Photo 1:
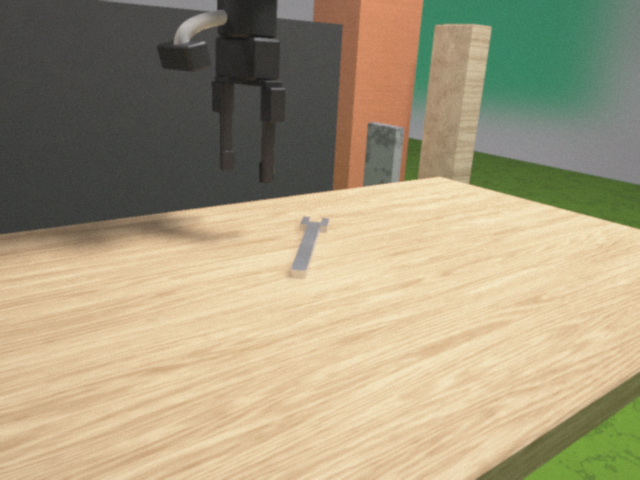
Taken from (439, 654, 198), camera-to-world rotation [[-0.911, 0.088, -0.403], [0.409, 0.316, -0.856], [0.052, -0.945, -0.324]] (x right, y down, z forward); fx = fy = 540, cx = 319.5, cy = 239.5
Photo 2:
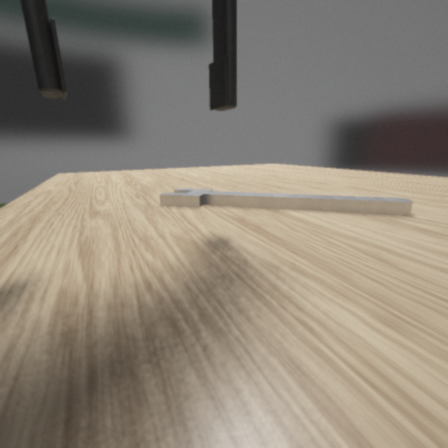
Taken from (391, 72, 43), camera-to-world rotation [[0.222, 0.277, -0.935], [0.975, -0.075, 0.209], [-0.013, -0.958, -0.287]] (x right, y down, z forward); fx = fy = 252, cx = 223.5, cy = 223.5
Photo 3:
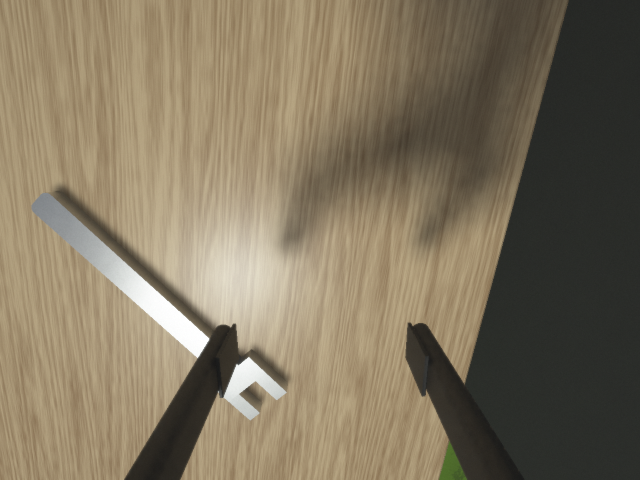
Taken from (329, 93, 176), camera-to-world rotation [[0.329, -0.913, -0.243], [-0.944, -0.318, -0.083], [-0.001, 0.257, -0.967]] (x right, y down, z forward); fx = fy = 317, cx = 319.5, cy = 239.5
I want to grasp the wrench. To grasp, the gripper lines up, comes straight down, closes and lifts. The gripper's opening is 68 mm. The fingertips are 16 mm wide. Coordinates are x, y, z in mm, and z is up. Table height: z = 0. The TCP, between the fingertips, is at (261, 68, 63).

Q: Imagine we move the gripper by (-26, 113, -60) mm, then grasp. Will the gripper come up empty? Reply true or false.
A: false
